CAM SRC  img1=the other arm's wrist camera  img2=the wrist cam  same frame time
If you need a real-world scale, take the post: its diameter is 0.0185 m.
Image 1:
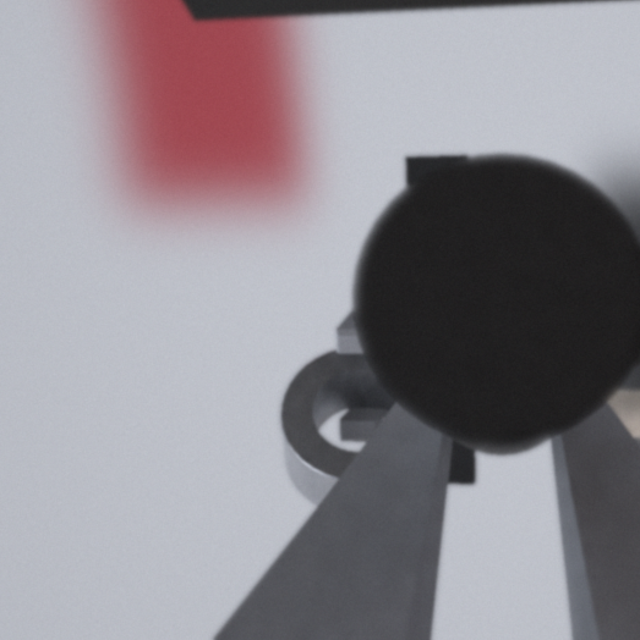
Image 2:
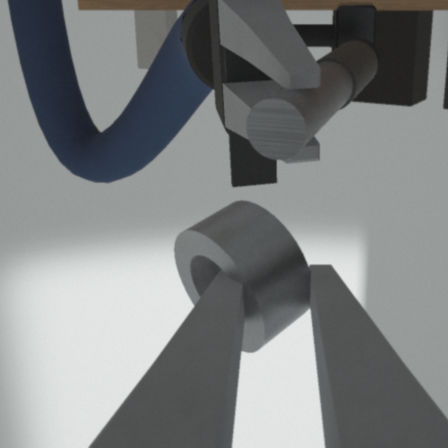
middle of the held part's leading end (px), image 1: (361, 408)
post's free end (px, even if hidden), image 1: (501, 411)
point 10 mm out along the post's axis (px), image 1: (501, 414)
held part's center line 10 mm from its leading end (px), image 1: (360, 430)
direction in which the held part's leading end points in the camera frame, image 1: [0.16, -0.65, -0.74]
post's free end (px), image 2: (275, 129)
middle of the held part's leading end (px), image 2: (265, 258)
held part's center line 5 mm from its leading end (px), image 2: (252, 267)
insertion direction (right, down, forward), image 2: [0.34, -0.35, 0.87]
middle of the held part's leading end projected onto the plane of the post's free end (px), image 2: (283, 234)
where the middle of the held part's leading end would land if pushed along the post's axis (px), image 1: (348, 403)

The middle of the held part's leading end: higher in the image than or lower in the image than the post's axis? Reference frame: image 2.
lower

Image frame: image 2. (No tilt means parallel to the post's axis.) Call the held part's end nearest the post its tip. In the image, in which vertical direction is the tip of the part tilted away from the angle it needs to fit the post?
Up

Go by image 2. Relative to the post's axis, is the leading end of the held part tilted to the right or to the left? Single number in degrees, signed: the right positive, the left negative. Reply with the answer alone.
27

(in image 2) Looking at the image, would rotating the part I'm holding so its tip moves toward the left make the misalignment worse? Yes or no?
No

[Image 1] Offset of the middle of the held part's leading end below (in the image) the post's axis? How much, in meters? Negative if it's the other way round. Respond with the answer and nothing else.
-0.002
